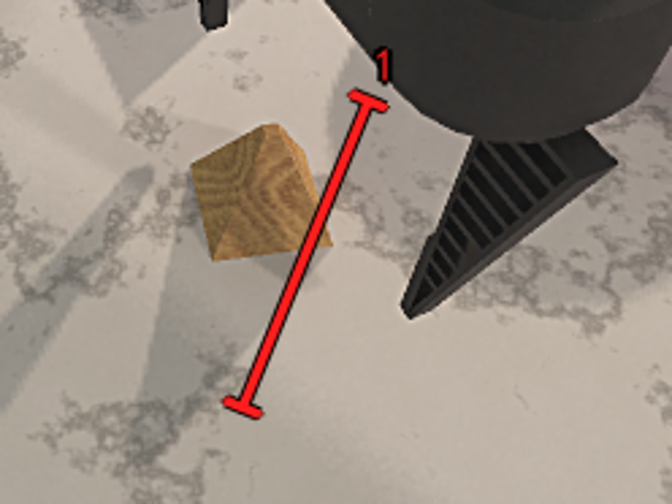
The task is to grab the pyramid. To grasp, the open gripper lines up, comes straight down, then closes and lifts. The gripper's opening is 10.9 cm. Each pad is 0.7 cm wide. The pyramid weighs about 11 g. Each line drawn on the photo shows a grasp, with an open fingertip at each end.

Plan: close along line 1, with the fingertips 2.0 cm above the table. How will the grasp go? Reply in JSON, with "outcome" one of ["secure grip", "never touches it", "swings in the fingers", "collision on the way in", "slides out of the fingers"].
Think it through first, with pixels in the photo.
Open fingertips: (242, 407) and (368, 101)
Way in: clear.
Between the pads: nothing. They close 0.4 cm to the side of it.
Answer: {"outcome": "never touches it"}
